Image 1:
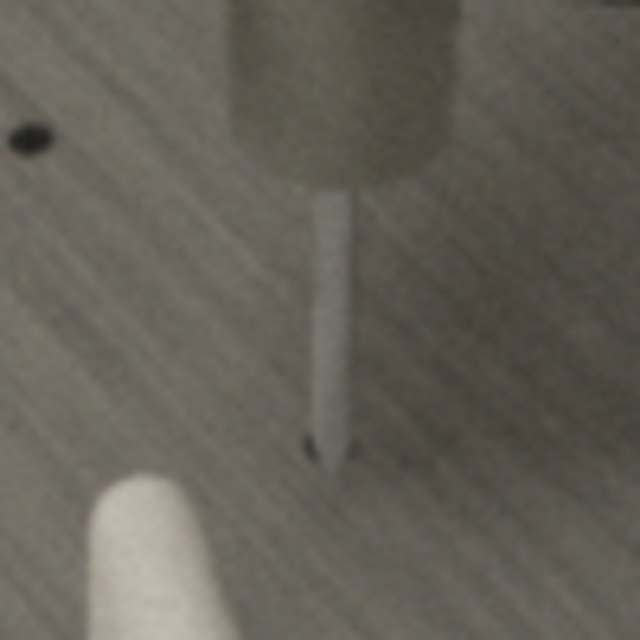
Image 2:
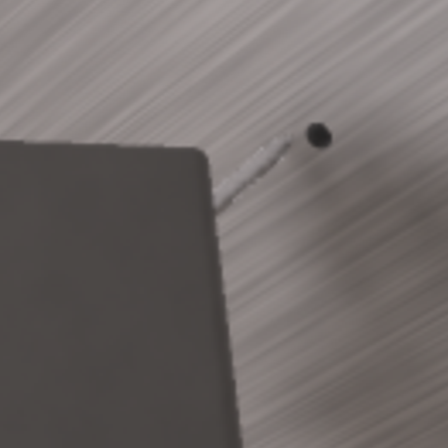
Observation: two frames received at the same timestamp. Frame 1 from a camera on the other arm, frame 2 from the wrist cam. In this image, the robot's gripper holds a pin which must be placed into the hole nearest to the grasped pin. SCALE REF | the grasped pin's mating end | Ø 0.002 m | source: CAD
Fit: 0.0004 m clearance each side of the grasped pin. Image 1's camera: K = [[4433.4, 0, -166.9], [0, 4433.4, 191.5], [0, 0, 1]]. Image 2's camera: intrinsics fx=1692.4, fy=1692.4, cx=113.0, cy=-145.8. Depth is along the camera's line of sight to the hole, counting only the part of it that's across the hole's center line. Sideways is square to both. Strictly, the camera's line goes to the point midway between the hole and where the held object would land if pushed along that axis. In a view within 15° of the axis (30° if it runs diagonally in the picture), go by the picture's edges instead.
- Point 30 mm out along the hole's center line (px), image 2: [161, 276]
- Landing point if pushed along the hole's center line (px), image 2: [293, 135]
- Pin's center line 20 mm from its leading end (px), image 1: [338, 198]
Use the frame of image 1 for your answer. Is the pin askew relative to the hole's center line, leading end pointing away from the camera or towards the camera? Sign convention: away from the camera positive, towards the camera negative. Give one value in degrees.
2.3
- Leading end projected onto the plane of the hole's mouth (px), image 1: [331, 483]
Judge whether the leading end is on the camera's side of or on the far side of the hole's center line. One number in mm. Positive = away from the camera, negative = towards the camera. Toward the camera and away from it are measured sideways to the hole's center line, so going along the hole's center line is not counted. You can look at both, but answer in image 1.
-2.7
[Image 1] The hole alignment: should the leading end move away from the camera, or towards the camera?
Away
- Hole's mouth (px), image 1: [329, 446]
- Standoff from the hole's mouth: 0.2 mm
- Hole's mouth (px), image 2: [318, 135]
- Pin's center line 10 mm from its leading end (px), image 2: [241, 180]
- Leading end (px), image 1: [331, 481]
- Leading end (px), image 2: [293, 135]
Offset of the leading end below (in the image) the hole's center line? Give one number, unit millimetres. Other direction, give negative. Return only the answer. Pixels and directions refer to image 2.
-1.6
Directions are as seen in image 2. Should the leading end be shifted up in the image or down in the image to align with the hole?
Down
